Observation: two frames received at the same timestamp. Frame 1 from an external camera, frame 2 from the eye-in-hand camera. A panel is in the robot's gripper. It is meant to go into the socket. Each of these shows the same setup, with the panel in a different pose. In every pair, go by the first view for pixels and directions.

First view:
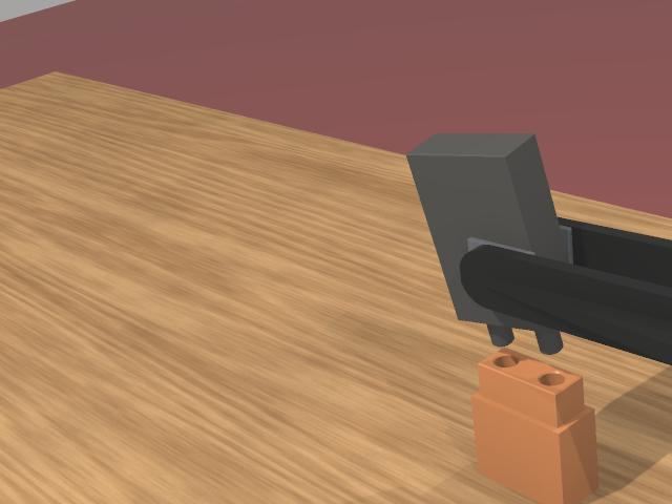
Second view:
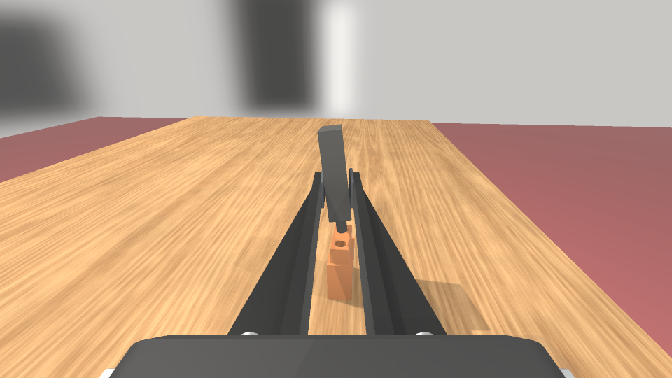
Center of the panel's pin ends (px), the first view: (527, 345)

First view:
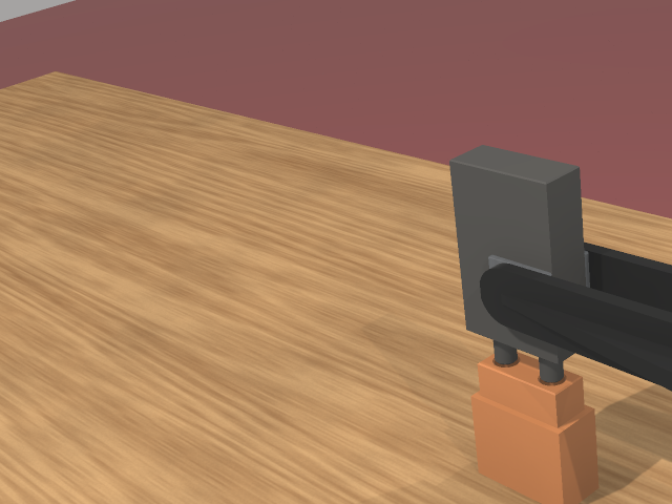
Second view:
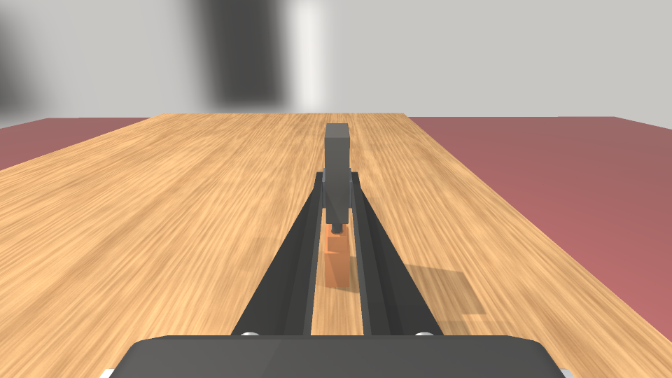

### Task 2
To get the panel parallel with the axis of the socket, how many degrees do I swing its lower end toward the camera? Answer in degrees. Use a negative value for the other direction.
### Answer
0
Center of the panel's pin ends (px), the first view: (528, 368)

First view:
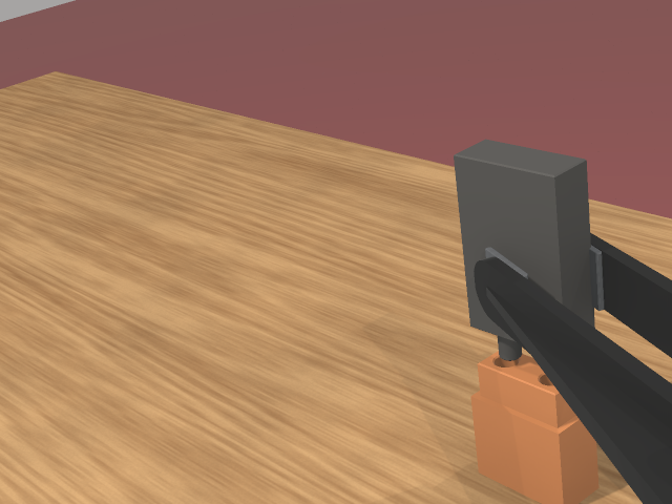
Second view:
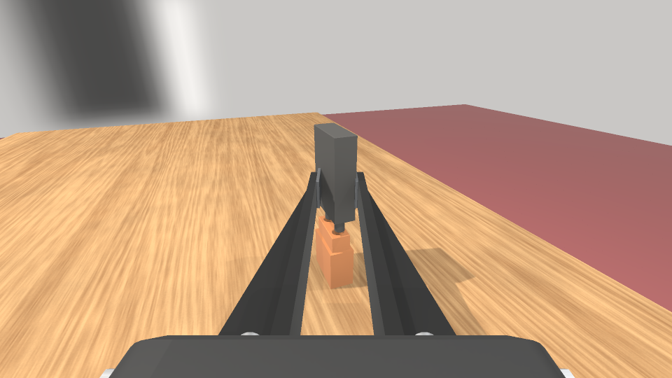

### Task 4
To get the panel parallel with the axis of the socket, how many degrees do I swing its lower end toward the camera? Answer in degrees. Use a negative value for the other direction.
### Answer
0
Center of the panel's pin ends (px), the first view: (534, 364)
